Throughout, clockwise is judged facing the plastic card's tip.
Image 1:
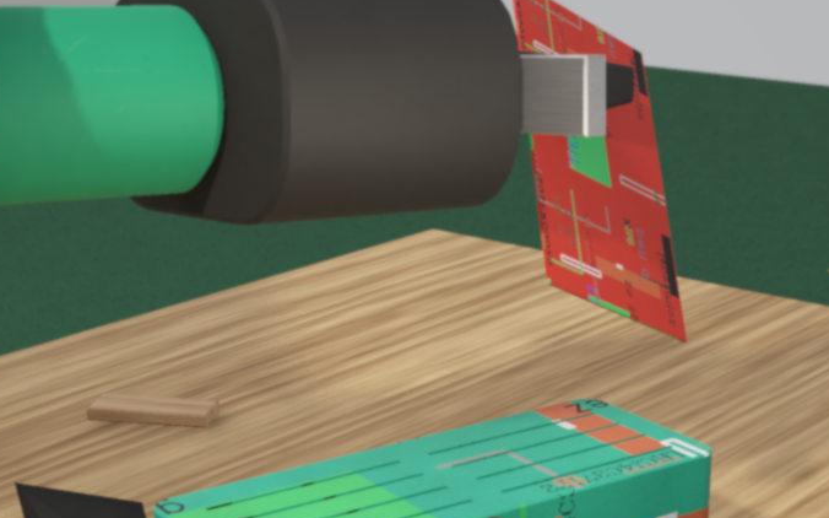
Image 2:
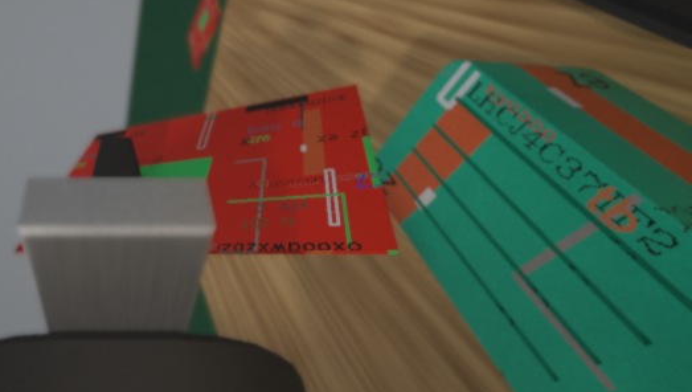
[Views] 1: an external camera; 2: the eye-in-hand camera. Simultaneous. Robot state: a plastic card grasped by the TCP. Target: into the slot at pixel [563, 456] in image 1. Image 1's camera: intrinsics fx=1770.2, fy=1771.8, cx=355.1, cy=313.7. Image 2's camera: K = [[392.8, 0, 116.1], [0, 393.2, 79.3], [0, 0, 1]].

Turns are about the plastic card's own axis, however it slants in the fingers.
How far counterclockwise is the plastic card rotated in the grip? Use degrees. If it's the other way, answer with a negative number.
-9
